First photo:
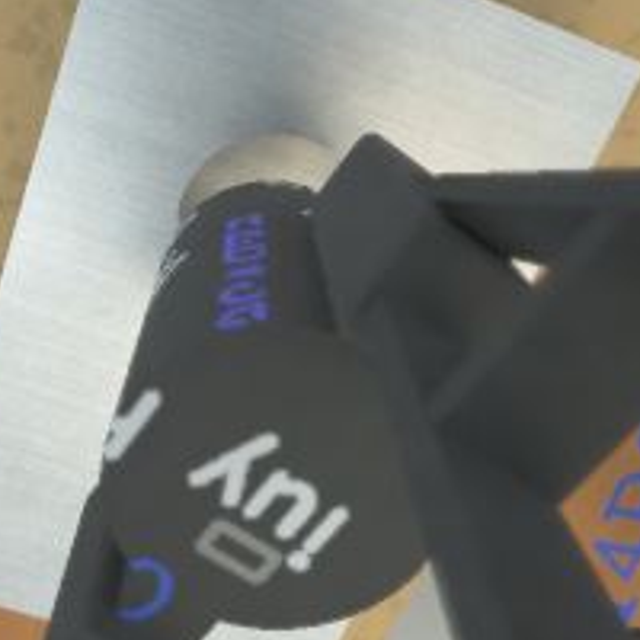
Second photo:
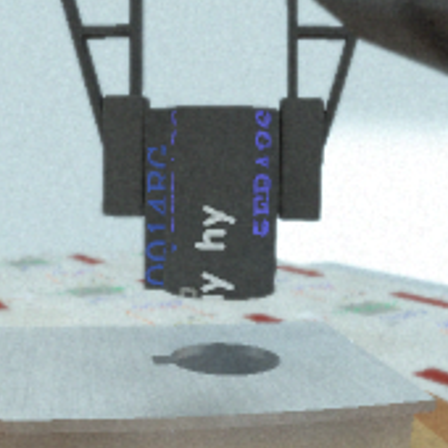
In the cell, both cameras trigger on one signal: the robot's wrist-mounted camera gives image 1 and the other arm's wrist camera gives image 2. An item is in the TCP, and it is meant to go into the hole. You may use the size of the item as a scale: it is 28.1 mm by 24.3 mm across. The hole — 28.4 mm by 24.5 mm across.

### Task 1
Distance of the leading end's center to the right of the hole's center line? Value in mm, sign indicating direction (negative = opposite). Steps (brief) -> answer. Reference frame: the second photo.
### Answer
Leading end at (219,289), hole at (225,358)
Gap along the axis ≈ 15.5 mm
Pushed straight in, it lands at (216,358)
Its miss has a component of 8.6 px left
Scale that way ≈ 4.54 px/mm
Offset = 8.6 / 4.54 = 1.9 mm
Answer: -1.9

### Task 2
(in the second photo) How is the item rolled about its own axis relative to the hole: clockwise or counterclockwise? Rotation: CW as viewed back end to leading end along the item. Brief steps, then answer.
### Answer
Across its leading end, its midline runs from (154,286) to (284,291)
Matched to the hole, that would run from (154,290) to (281,288)
So it's rolled about 15° clockwise
Answer: Clockwise
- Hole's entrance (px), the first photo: (273,231)
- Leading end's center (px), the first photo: (269,288)
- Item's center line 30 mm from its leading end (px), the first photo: (275,427)
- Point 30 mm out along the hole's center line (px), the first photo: (282,327)
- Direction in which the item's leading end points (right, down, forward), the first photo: [0.01, -0.38, 0.93]
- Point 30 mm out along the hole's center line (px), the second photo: (229,222)
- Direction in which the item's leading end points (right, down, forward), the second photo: [-0.01, 0.99, 0.12]
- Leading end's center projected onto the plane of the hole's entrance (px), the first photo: (266,245)

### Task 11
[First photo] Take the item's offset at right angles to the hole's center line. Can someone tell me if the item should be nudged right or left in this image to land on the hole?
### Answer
It should be nudged right.

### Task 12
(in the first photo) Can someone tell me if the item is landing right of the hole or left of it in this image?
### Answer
It's landing left of it.
